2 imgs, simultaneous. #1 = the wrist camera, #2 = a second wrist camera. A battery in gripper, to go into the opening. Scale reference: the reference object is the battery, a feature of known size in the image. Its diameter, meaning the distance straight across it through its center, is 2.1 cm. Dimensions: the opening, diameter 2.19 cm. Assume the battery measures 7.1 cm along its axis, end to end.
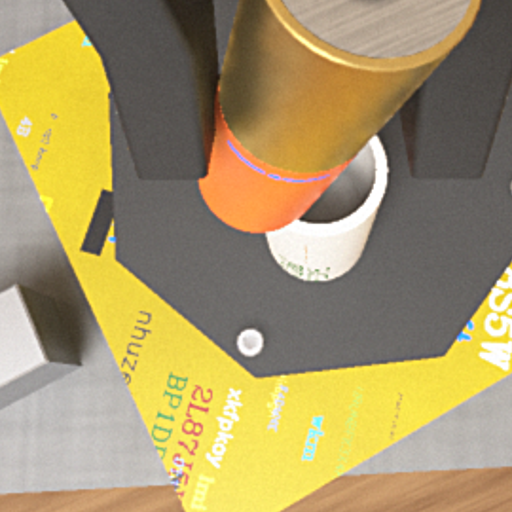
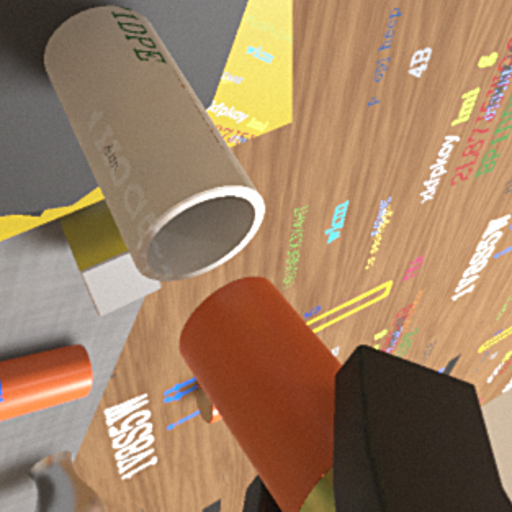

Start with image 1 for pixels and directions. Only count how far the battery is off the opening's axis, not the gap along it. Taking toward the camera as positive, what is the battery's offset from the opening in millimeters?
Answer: 3.5 mm

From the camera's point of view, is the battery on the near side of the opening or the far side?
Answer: The near side.

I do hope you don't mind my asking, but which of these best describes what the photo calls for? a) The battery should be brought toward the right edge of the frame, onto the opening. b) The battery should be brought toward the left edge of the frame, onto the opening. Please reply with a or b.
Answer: a

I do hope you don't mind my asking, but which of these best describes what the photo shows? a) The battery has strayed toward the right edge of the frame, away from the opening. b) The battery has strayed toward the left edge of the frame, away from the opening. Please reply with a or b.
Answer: b

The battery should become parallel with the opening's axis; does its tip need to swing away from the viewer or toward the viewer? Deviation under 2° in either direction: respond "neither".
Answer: neither
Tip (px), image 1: (258, 173)
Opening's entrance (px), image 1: (319, 168)
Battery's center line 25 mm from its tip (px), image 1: (283, 126)
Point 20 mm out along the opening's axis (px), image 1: (320, 133)
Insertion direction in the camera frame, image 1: [0.03, 0.31, 0.95]
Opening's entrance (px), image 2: (203, 236)
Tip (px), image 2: (228, 319)
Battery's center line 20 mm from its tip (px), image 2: (287, 398)
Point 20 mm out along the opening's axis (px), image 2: (251, 324)
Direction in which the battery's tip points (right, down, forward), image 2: [-0.62, -0.48, 0.62]
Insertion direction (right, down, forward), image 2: [-0.53, -0.65, 0.54]
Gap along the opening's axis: 12.0 mm
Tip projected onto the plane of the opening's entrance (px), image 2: (203, 270)
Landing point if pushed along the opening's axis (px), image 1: (262, 191)

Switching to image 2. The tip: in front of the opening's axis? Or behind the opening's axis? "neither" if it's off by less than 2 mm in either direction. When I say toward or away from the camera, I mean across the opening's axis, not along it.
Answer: Behind

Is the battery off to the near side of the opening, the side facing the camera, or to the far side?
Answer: far
